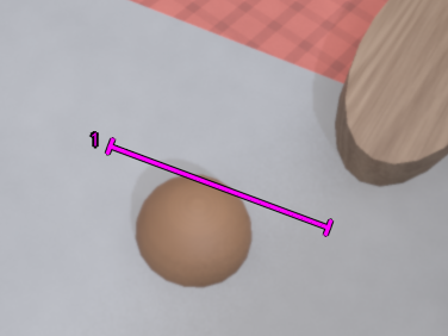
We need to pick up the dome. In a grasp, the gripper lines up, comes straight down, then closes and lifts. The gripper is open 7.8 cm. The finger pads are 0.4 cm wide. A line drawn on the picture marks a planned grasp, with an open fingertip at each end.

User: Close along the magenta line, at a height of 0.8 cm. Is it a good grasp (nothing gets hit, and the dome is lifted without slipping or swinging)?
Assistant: No
